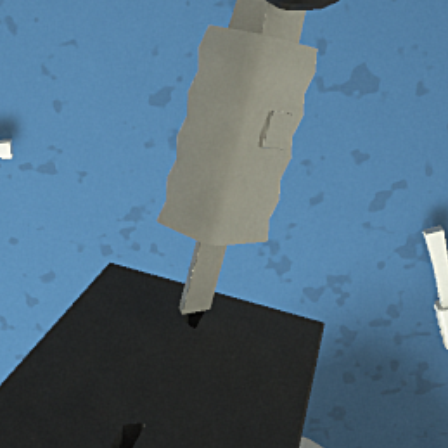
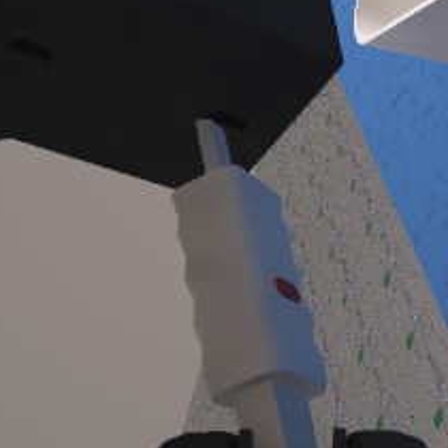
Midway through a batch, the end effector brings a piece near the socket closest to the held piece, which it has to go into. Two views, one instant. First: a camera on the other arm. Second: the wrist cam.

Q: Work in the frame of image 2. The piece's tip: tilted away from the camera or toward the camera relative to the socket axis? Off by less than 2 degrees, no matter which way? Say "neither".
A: toward
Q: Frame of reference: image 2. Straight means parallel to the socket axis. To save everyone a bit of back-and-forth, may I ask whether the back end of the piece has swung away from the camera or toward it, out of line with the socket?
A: Away
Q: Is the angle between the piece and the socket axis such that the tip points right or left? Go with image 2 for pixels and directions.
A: left
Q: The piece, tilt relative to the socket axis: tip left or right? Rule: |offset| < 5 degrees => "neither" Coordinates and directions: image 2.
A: left
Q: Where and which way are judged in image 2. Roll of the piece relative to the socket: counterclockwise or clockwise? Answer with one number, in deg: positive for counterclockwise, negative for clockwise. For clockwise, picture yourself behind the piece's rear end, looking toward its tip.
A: -27
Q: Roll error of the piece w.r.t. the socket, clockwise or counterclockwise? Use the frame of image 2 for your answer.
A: clockwise
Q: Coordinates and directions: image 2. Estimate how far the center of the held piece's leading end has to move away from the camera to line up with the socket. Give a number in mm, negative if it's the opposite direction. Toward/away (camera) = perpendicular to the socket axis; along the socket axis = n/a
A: 1.0
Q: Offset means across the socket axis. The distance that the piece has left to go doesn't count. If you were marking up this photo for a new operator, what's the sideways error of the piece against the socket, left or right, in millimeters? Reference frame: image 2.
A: Left, 1.6 mm
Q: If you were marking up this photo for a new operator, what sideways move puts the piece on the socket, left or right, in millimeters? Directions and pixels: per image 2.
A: Right, 1.6 mm
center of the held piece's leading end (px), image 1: (191,309)
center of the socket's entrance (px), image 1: (194,315)
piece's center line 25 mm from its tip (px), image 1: (260,50)
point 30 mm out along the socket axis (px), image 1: (249,8)
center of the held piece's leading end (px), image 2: (211,126)
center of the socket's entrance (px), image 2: (228,119)
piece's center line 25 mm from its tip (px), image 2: (267,380)
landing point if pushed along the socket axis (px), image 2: (211,113)
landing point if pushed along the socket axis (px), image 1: (189,324)
